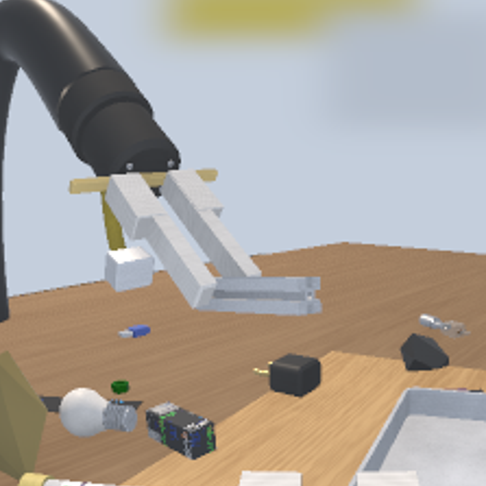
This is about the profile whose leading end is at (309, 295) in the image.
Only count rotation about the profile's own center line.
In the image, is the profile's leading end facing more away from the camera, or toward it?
Toward
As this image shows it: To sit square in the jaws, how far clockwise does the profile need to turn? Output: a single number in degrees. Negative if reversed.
-8
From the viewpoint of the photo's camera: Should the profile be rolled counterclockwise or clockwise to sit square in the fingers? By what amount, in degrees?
Counterclockwise, 8°
